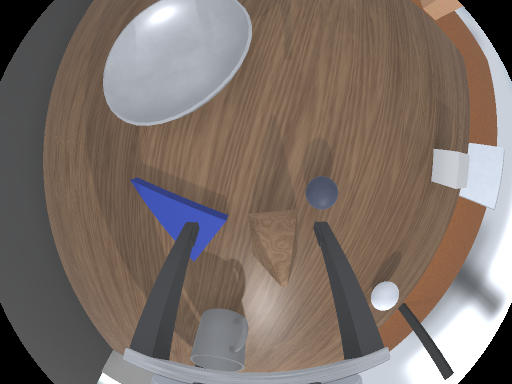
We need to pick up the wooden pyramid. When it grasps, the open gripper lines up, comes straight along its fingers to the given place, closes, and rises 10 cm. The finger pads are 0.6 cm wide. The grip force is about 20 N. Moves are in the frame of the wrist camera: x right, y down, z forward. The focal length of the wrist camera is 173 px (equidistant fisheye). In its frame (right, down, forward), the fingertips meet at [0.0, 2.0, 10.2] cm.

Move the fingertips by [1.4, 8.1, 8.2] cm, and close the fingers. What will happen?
The fingers miss it, and close on air.
